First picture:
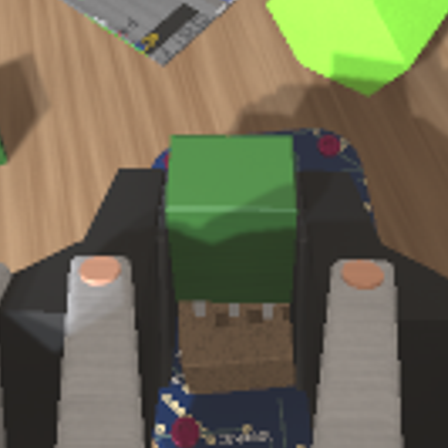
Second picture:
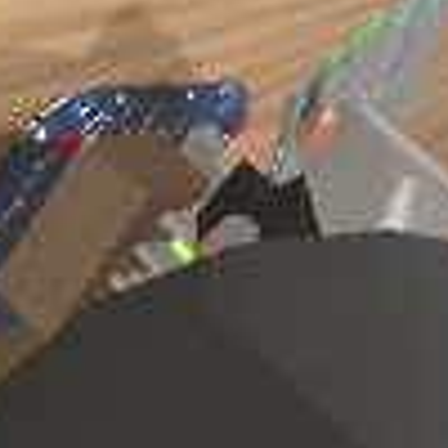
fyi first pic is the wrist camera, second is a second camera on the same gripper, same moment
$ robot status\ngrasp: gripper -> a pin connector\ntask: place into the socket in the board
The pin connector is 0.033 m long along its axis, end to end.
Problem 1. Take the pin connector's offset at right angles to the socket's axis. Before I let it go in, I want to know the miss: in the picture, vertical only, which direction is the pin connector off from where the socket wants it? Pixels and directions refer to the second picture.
Up

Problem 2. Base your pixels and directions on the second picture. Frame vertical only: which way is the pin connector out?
Toward the top

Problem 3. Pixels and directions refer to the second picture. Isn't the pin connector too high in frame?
Yes
